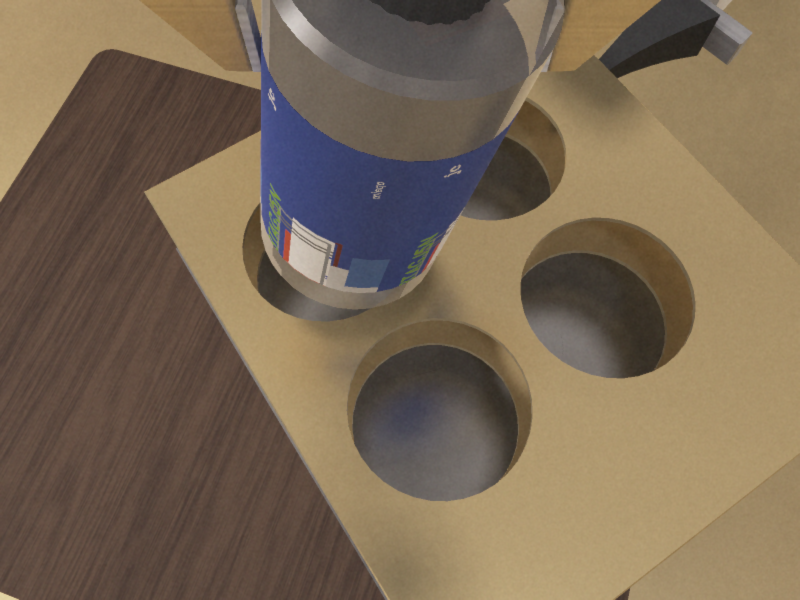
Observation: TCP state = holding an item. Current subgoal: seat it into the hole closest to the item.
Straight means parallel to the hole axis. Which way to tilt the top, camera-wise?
Away from the camera.
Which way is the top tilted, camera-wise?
Toward the camera.
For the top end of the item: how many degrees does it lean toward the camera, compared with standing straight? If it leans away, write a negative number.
+2.3°
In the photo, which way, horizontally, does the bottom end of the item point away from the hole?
Left
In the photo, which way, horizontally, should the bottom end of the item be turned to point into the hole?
Right
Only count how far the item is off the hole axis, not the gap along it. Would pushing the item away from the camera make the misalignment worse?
No
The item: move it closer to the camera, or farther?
Farther
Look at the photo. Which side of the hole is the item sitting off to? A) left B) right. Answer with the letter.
B
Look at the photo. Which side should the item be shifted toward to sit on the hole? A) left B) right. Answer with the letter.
A
